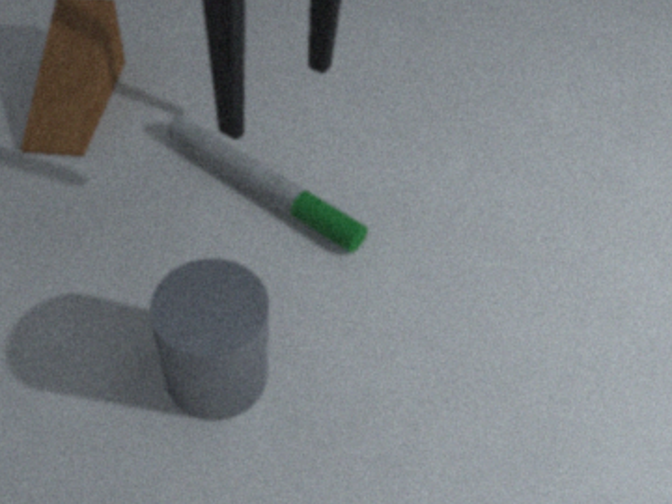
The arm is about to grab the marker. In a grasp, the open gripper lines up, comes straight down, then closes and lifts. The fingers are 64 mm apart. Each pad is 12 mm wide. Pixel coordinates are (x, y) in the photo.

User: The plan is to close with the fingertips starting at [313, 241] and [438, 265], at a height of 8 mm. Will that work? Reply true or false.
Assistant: false
